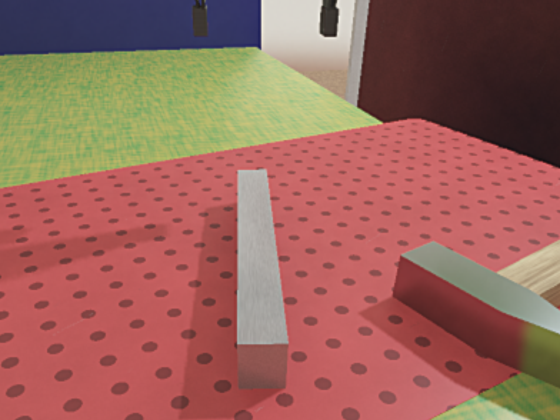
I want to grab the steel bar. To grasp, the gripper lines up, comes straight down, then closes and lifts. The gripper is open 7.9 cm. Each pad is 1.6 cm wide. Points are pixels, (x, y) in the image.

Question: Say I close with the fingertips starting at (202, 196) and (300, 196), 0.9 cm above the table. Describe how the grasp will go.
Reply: It swings in the fingers, since they grip too far from its center of mass.
